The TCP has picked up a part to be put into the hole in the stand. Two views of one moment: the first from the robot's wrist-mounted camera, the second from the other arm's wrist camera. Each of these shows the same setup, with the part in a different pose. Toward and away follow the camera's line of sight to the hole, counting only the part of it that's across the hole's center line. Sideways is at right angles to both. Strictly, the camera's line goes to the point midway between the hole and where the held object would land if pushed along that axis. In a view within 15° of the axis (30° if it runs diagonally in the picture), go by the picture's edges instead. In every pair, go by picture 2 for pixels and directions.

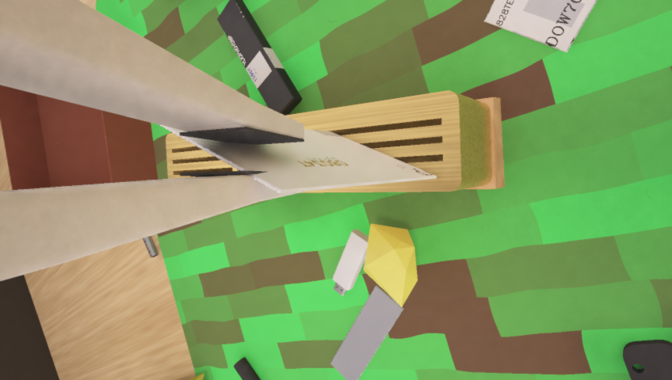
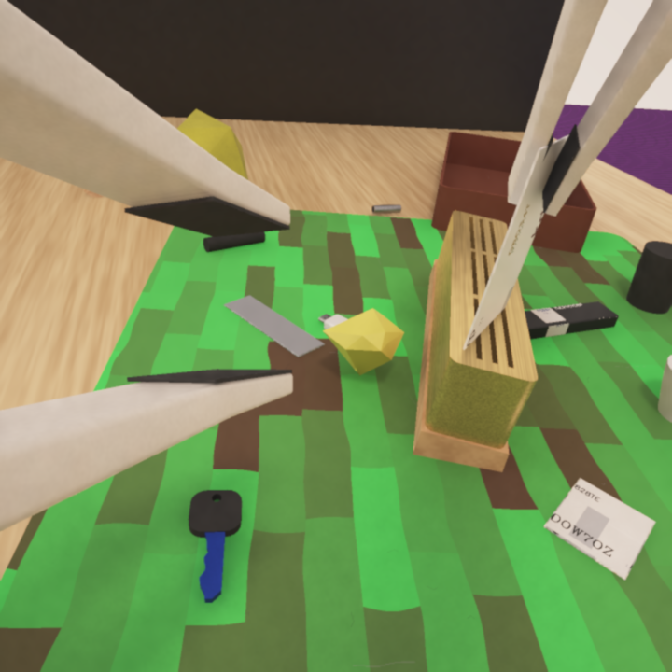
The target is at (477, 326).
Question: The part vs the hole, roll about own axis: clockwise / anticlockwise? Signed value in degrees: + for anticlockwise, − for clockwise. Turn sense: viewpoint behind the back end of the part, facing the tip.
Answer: -23
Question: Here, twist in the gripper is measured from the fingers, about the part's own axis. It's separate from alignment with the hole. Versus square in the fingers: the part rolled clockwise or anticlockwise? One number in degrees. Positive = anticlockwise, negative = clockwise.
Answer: -23
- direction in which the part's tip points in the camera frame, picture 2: [-0.18, 0.81, 0.56]

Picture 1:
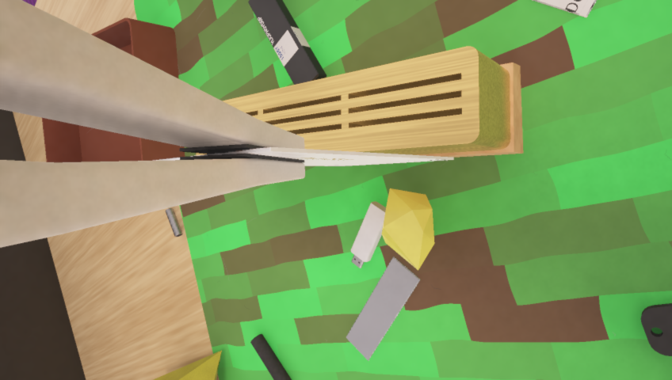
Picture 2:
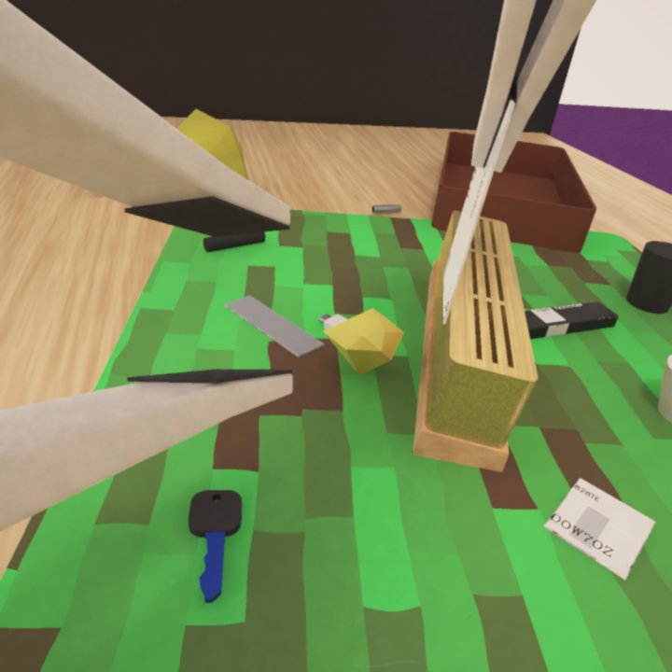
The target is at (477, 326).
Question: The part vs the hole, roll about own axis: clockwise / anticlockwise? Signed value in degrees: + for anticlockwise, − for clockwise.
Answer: 0
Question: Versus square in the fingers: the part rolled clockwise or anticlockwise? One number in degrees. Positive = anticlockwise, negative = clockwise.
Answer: 0
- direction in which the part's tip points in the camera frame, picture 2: [-0.17, 0.84, 0.52]

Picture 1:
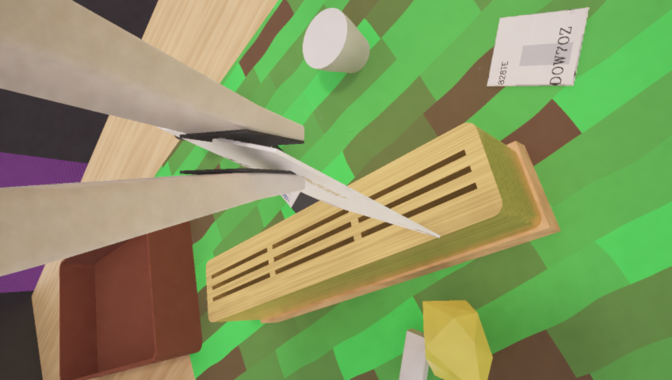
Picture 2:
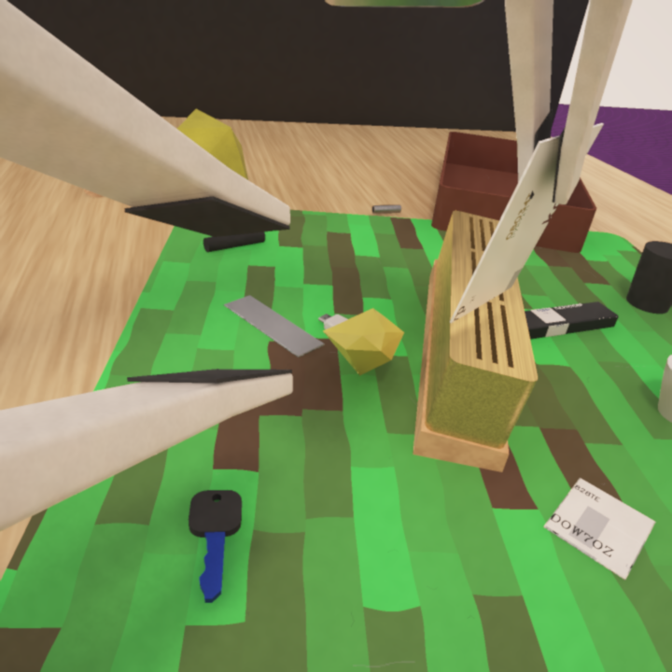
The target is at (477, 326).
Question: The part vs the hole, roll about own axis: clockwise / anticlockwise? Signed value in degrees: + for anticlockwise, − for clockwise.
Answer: -33
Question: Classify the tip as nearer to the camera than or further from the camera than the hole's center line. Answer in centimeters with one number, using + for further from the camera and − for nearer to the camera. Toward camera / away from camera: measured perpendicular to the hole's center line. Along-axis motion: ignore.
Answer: 1.2
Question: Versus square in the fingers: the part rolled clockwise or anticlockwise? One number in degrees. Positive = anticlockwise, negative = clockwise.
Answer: -12
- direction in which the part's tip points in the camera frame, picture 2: [-0.23, 0.71, 0.67]

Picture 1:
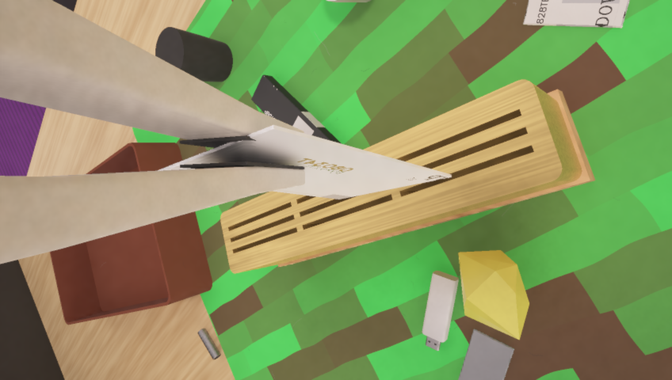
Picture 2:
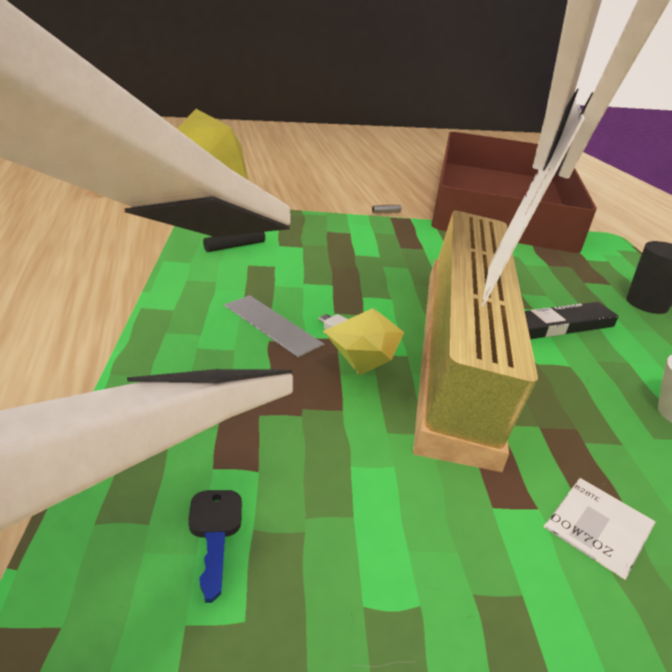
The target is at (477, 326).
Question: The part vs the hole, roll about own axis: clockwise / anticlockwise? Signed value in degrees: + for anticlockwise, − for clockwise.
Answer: -8
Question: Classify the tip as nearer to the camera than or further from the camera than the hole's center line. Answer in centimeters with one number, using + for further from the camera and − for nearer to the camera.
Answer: 2.6
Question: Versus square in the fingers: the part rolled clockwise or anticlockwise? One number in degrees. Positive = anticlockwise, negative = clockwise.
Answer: 9
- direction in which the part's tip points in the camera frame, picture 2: [-0.29, 0.78, 0.56]

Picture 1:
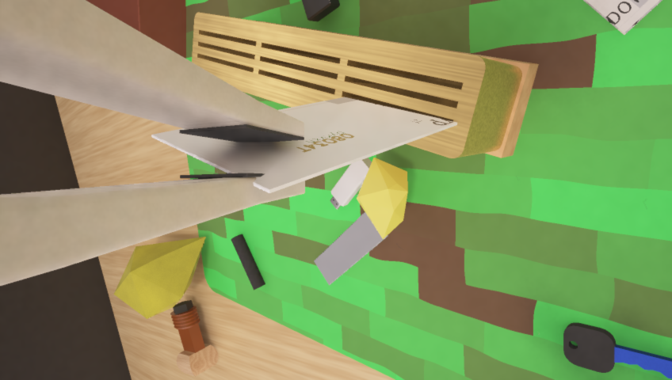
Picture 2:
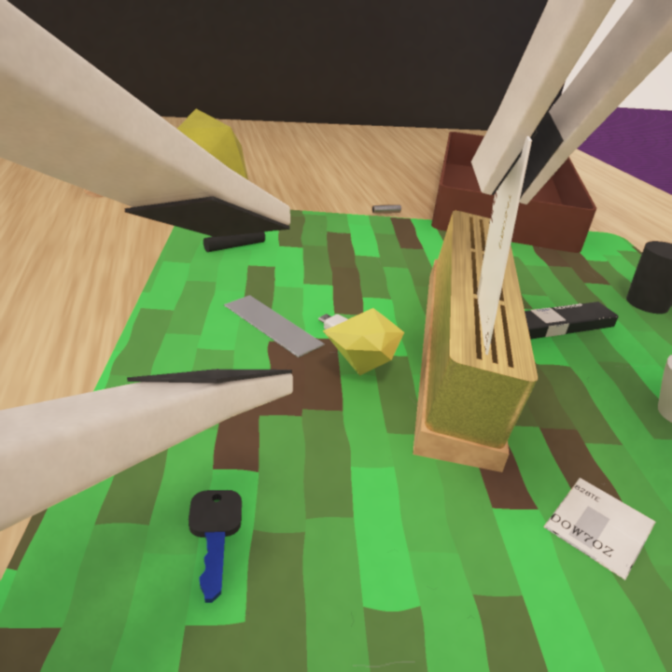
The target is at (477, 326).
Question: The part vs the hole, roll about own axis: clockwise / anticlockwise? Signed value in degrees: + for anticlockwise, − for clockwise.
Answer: 2
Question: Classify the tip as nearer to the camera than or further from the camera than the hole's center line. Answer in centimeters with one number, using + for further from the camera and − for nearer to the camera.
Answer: -0.5
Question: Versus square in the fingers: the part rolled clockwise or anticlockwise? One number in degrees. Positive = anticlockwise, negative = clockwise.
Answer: -19
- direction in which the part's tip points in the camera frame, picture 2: [-0.02, 0.84, 0.54]
